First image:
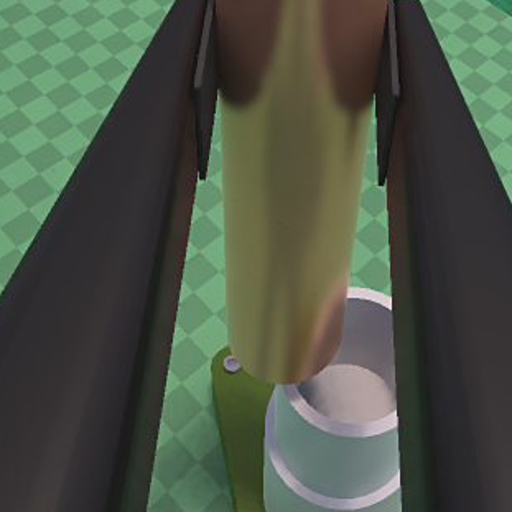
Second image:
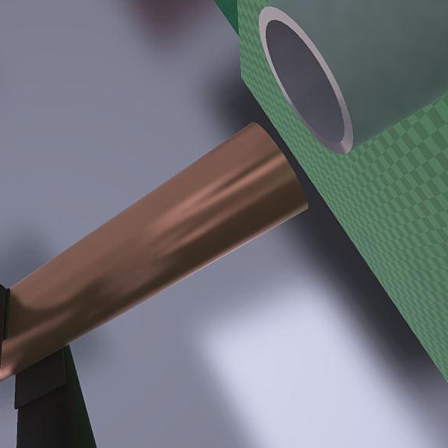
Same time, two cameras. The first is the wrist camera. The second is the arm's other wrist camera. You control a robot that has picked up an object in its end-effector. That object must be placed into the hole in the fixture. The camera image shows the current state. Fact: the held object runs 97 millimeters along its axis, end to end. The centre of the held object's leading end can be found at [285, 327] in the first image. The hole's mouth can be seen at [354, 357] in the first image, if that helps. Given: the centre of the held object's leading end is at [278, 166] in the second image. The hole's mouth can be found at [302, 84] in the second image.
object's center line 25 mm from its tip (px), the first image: [289, 253]
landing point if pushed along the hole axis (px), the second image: [321, 139]
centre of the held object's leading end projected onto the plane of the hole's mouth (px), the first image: [284, 349]
